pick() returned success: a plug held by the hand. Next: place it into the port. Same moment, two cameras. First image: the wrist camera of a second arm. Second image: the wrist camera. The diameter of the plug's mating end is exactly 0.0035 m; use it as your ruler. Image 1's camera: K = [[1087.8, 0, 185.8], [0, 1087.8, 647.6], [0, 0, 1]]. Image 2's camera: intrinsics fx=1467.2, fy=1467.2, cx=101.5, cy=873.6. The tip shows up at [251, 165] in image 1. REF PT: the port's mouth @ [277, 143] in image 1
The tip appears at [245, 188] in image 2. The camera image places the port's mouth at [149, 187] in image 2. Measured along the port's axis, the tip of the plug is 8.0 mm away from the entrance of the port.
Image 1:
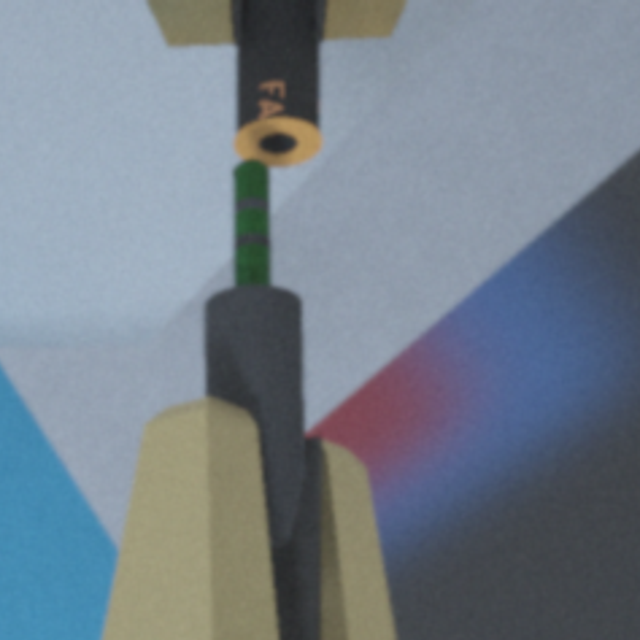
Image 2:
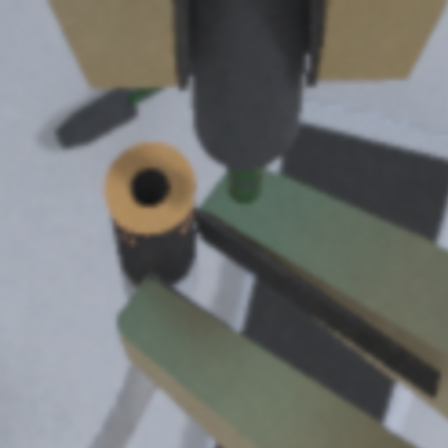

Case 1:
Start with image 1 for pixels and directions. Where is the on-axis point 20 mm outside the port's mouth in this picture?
[276, 327]
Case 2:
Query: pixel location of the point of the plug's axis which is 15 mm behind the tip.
[253, 316]
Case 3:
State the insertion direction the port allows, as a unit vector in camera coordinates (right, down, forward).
[0.01, -1.00, 0.09]
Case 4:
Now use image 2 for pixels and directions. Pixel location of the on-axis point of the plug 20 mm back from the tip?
[247, 80]
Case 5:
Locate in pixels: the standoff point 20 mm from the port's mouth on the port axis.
[137, 80]
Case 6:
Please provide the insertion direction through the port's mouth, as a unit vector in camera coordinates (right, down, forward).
[0.09, 0.01, 1.00]
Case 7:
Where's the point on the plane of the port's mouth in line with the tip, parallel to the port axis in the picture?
[244, 226]
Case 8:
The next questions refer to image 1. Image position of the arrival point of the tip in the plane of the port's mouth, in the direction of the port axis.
[251, 85]
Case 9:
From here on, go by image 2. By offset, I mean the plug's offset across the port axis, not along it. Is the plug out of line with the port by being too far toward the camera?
Yes
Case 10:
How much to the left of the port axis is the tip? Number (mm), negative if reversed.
-9.4
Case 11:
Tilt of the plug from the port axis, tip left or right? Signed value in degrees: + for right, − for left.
0.1
